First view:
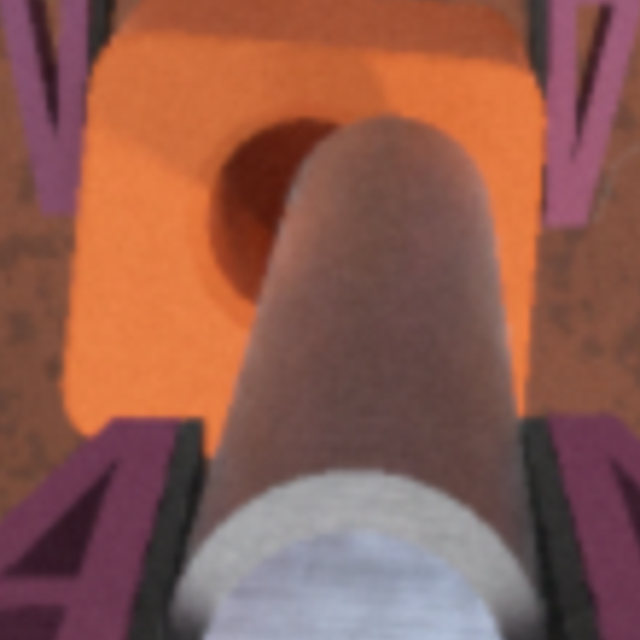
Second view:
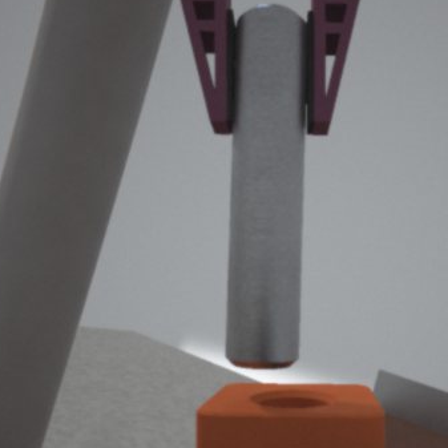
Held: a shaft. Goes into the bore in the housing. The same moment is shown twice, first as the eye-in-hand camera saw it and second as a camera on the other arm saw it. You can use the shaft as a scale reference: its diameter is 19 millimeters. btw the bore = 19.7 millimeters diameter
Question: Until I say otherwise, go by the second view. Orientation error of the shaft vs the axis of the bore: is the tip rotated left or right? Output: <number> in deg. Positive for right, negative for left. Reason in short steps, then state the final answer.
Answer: Tip at (262, 364)
50 mm back along its center line: (267, 173)
If it were straight, that would be at (263, 174)
The difference has a component of 4.4 px right
At about 3.81 px/mm, that's 4.4 / 3.81 = 1.2 mm
Its tail end leans asin(1.2 / 50) = 1° that way, so its tip points left
Answer: -1
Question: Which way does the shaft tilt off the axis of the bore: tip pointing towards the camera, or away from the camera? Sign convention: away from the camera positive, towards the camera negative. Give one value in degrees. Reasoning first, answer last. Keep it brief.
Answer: If it were straight, the shaft would be seen about 82° from end-on
It's seen about 81° from end-on
Its tail end leans 82 - 81 = 1° towards the camera, so its tip points away from the camera
Answer: 1
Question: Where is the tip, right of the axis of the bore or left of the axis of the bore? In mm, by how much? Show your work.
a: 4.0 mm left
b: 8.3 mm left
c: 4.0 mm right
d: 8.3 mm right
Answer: Tip at (262, 364), bore at (293, 398)
Gap along the axis ≈ 9.2 mm
Pushed straight in, it lands at (261, 400)
Its miss has a component of 31.7 px left
Scale that way ≈ 3.83 px/mm
Offset = 31.7 / 3.83 = 8.3 mm
Answer: b
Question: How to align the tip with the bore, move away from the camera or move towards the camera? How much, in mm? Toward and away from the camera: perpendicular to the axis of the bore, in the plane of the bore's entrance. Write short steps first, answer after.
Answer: The second view: tip at (262, 364), bore at (293, 398)
The first view: tip at (390, 215), bore at (305, 224)
Let g be the gap along the axis, d the offset away from the second view's camera, and s the offset to the right in the second view
s ≈ -8.3 mm
In the second view it looks 8.3 mm out along the axis: 0.98 g + 0.2 d + 0.01 s = 8.3
In the first view it looks -1.9 mm out along the axis: 0.26 g + 0.95 d + 0.14 s = -1.9
Solving: g = 9.2 mm, d = -3.3 mm
Answer: away, 3.3 mm
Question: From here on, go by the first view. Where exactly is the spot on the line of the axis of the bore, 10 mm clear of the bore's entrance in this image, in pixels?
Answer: (301, 254)
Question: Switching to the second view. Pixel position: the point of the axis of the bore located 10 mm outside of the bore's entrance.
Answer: (293, 360)
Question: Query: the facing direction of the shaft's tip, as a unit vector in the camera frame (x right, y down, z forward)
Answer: [-0.03, 1.00, -0.04]
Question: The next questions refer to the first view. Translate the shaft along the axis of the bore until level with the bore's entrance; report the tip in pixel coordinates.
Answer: (390, 190)
